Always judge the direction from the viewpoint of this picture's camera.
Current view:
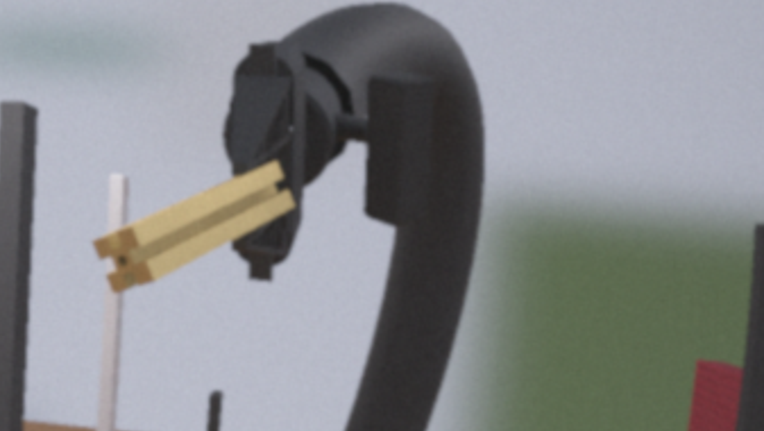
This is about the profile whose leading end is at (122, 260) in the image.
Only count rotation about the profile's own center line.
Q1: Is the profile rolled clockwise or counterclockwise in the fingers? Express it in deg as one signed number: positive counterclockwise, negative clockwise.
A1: +26

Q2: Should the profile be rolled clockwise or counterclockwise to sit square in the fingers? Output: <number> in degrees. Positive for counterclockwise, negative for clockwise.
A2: -26
